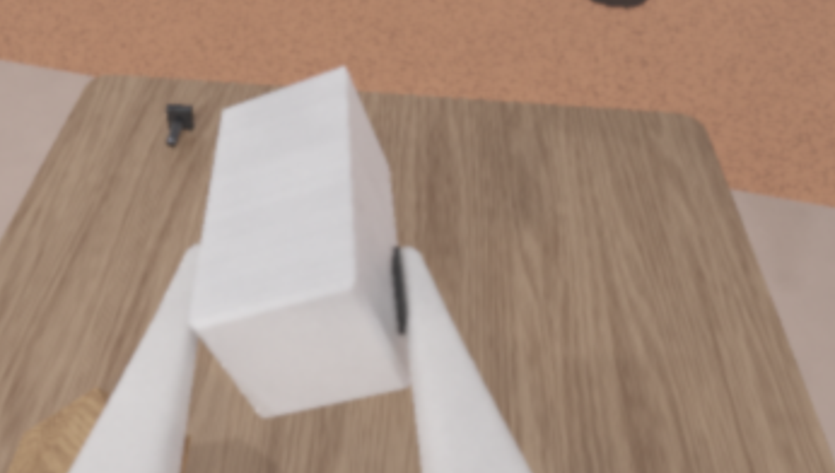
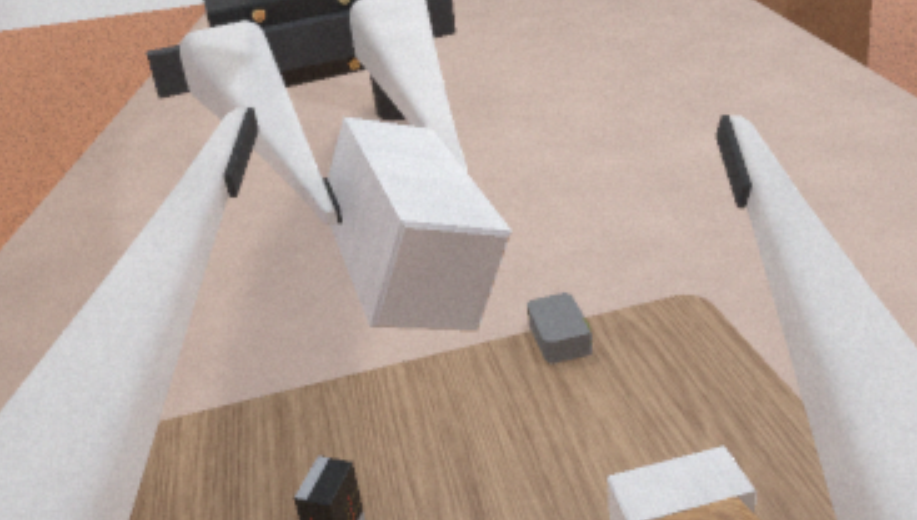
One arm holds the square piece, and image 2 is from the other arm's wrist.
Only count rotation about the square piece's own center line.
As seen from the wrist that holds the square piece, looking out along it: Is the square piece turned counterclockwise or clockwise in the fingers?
Counterclockwise
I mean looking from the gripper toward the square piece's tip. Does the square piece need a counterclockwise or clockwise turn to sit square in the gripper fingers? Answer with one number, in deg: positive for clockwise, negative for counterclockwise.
23
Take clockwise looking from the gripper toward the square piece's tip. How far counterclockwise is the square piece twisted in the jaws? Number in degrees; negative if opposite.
23
